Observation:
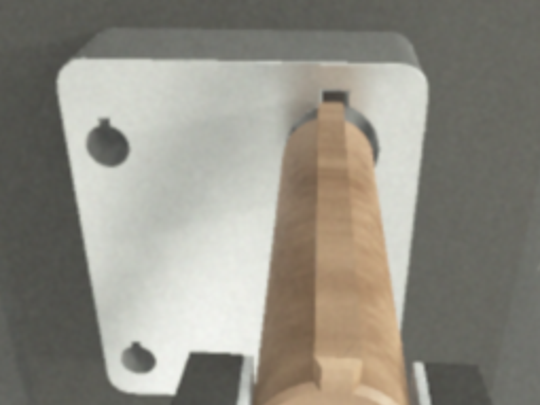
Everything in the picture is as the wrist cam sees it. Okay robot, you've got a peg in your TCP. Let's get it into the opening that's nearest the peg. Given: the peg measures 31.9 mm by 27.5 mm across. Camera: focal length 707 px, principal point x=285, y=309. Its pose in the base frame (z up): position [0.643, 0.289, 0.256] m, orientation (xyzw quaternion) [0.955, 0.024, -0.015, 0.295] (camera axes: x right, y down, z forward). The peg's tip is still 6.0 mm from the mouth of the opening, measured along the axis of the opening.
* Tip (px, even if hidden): x=327, y=160
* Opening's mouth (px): x=332, y=150
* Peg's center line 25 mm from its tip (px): x=327, y=196
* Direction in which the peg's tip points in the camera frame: [0.04, -0.56, 0.83]
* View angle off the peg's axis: 22°
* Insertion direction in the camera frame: [0.04, -0.56, 0.83]
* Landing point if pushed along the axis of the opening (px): x=326, y=153

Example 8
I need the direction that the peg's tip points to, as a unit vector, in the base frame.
[0.00, 0.00, -1.00]

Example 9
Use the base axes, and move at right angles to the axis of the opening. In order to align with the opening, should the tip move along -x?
No

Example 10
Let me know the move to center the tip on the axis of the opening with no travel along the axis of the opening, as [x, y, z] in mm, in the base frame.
[1.6, 0.8, 0.0]

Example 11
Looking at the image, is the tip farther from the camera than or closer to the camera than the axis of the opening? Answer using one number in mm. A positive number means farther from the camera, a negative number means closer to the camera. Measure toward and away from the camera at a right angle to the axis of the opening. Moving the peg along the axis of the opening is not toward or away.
+0.7

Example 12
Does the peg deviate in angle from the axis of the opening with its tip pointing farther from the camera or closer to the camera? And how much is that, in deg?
0°
